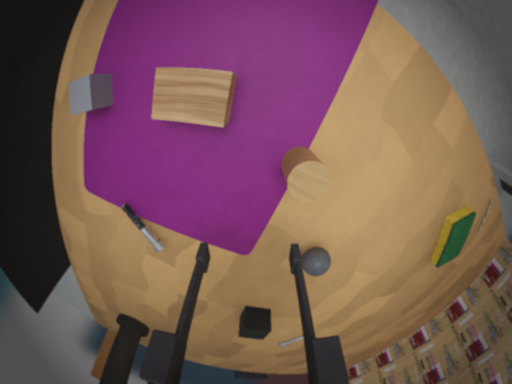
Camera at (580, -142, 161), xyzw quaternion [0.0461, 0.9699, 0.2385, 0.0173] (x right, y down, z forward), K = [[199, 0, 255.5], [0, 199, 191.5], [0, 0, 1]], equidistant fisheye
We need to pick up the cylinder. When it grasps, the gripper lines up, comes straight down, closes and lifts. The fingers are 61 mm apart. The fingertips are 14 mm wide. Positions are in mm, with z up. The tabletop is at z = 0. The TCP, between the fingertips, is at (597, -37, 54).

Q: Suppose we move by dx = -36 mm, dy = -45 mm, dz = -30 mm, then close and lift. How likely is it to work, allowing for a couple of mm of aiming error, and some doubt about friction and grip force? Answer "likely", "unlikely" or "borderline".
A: likely
